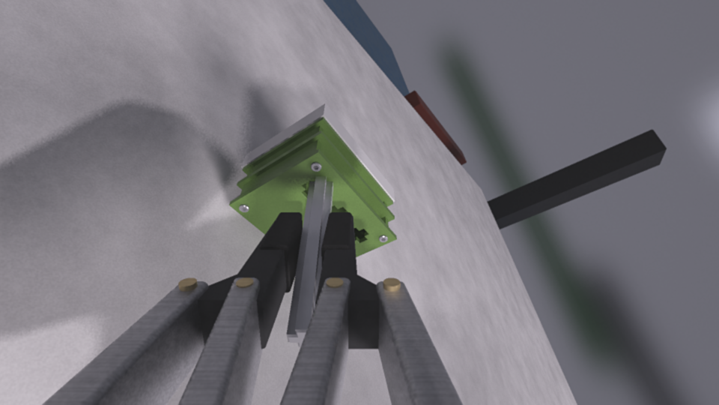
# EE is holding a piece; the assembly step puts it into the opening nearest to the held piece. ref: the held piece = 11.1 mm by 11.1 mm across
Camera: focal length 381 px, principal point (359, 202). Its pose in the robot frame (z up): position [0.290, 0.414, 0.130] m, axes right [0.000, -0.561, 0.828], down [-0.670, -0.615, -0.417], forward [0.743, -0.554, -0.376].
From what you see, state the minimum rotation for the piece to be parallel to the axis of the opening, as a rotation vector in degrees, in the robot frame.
[0, 0, 0]

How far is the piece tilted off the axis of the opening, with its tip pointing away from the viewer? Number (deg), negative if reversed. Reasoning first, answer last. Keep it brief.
Tip at (321, 184)
50 mm back along its center line: (312, 265)
If it were straight, that would be at (312, 265)
The difference has a component of 0.0 px away from the viewer
At about 1.62 px/mm, that's 0.0 / 1.62 = 0.0 mm
Its rear end leans asin(0.0 / 50) = 0° that way
So: 0

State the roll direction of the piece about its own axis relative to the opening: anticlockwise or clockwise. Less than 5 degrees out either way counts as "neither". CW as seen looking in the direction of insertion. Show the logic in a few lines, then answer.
Across its tip, its midline runs from (311, 184) to (331, 184)
Matched to the opening, that would run from (314, 188) to (329, 180)
So it's rolled about 34° clockwise
So: clockwise

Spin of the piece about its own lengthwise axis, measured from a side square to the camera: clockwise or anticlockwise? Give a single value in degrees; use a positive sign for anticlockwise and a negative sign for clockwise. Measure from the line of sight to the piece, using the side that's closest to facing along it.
+9

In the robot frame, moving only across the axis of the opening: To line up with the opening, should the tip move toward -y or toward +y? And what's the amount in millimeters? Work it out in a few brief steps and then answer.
Move to the right ≈ -3.7 mm, along [0.00, -0.69, 0.72]
Move away from the viewer ≈ 5.0 mm, along [0.00, -0.72, -0.69]
y: -3.7 × -0.69 + 5.0 × -0.72 = -1.0 mm
So: 1.0 mm -y

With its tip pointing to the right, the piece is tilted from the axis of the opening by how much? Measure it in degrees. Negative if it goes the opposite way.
0

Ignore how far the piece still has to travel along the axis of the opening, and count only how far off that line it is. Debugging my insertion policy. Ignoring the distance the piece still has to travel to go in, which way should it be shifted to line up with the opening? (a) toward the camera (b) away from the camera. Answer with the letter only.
b

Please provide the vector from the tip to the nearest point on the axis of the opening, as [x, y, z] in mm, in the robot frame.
[0.0, -1.1, -6.1]
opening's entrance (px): (313, 190)
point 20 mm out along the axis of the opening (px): (309, 219)
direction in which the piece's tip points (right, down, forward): [0.00, -0.67, 0.74]
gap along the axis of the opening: 0.1 mm
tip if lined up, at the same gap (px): (313, 191)
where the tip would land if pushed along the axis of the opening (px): (321, 184)
